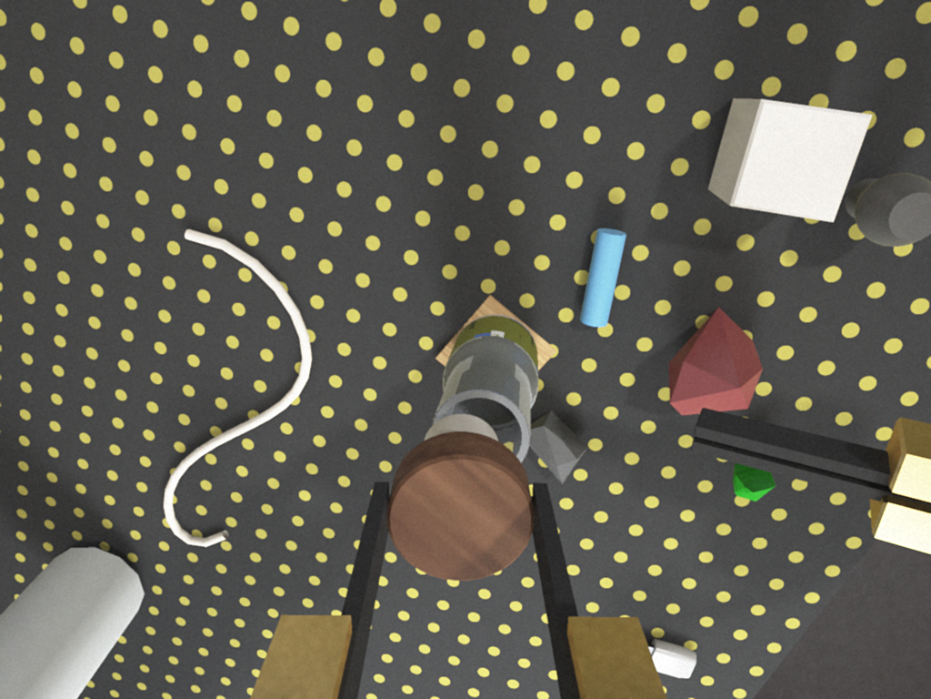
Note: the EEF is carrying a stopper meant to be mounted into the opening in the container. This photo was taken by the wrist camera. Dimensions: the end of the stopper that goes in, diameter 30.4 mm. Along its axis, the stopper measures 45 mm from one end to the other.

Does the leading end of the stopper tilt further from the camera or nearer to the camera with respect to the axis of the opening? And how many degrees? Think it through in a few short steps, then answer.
Leading end at (461, 448)
30 mm back along its center line: (460, 494)
If it were straight, that would be at (450, 491)
The difference has a component of 1.4 px further from the camera
At about 2.87 px/mm, that's 1.4 / 2.87 = 0.5 mm
Its back end leans asin(0.5 / 30) = 1° that way, so its leading end points nearer to the camera
Answer: 1° nearer
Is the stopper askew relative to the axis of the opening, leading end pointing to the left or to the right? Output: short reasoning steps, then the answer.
Leading end at (461, 448)
30 mm back along its center line: (460, 494)
If it were straight, that would be at (450, 491)
The difference has a component of 10.6 px to the right
At about 3.24 px/mm, that's 10.6 / 3.24 = 3.3 mm
Its back end leans asin(3.3 / 30) = 6° that way, so its leading end points to the left
Answer: Left
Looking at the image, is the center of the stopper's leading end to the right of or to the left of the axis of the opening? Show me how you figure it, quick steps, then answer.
Leading end at (461, 448), opening at (480, 436)
Gap along the axis ≈ 11.0 mm
Pushed straight in, it lands at (464, 435)
Its miss has a component of 15.7 px to the left
Scale that way ≈ 2.71 px/mm
Offset = 15.7 / 2.71 = 5.8 mm
Answer: Left
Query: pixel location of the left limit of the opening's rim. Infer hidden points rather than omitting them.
(439, 427)
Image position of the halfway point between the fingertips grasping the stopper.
(460, 502)
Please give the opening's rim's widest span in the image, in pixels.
83
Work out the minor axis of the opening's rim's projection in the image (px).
75
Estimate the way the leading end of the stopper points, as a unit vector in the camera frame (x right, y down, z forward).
[0.00, -0.33, 0.94]
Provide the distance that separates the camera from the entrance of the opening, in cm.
23.6 cm
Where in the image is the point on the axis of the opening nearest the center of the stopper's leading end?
(477, 449)
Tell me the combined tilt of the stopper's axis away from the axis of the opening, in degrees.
6
